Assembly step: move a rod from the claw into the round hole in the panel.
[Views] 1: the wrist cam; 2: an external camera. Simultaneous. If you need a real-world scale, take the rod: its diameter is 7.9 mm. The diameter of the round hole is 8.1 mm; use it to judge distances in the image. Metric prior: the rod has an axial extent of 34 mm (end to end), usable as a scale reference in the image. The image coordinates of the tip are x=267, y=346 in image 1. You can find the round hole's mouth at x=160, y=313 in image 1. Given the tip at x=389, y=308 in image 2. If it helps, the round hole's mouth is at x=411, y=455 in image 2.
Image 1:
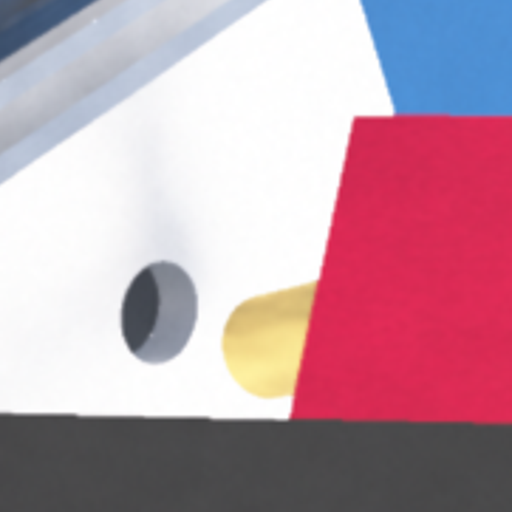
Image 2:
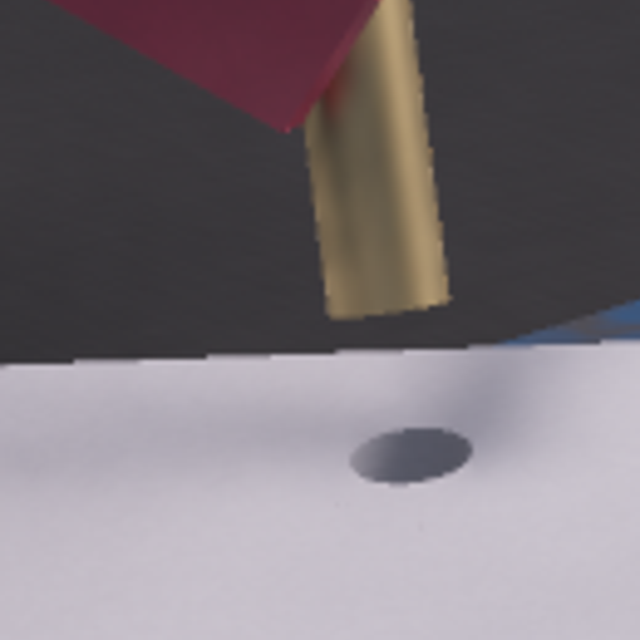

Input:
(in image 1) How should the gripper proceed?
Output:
Tilt the rod's tail end 11 degrees down in the image and 17 degrees away from the camera, pivoting on its tip. Move the rod 1.1 mm up in the image and 0.6 mm towards the camera. Then slide it straight in.
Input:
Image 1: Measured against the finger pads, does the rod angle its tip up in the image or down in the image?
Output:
down
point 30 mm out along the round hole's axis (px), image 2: x=369, y=32
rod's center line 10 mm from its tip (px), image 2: x=369, y=155
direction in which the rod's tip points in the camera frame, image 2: [0.13, 0.99, -0.01]
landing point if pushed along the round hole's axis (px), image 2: x=404, y=464
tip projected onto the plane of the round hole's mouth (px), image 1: x=163, y=328
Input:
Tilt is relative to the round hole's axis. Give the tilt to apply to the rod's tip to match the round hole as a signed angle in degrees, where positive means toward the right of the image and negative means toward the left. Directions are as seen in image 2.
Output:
-2°
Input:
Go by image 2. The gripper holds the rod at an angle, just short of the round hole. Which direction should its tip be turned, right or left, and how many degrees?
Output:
Left, 2 degrees
